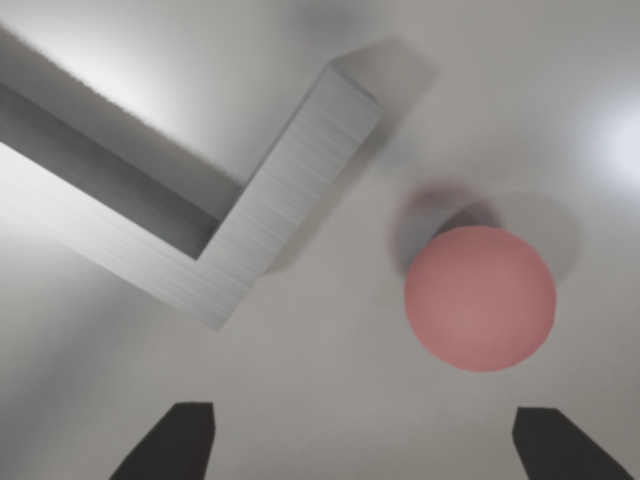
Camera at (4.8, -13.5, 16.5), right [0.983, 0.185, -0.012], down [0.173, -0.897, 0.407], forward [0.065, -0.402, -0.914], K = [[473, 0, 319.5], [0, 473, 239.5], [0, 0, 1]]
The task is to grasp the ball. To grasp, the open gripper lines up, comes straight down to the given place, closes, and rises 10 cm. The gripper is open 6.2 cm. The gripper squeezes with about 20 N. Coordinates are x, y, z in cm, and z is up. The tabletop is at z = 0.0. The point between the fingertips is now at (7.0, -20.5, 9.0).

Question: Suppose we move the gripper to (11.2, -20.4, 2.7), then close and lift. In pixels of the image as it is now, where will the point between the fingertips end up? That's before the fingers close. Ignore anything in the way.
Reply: (475, 290)

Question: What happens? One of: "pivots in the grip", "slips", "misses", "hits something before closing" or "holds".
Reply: holds

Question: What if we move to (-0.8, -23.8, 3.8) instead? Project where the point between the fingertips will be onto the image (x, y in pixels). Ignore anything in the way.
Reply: (94, 334)
